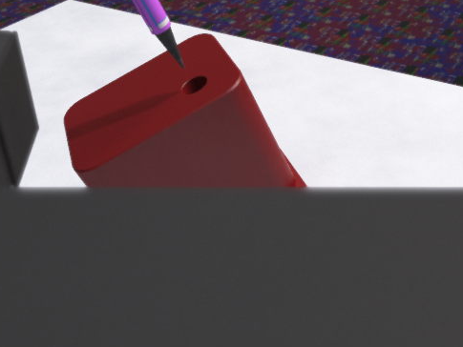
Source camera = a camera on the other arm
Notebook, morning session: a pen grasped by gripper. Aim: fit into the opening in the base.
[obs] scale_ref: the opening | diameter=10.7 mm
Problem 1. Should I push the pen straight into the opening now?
Yes. It's lined up and straight, so guide it straight in.

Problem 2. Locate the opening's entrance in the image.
(194, 84)

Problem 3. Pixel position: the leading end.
(183, 68)

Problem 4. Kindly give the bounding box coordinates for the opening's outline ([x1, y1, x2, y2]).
[181, 76, 206, 94]

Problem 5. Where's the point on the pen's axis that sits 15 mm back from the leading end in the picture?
(165, 36)

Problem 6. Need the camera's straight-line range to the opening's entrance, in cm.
26.0 cm

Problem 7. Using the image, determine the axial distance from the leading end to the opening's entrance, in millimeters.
9

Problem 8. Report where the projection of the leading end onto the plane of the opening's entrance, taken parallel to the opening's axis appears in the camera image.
(193, 85)
